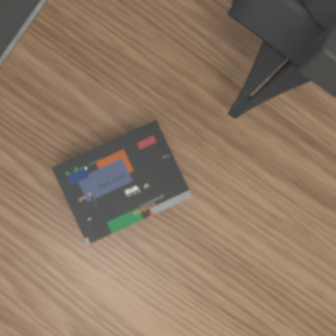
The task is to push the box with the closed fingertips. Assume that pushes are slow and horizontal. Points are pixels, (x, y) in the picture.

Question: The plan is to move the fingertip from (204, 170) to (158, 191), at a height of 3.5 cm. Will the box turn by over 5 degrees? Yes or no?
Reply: Yes
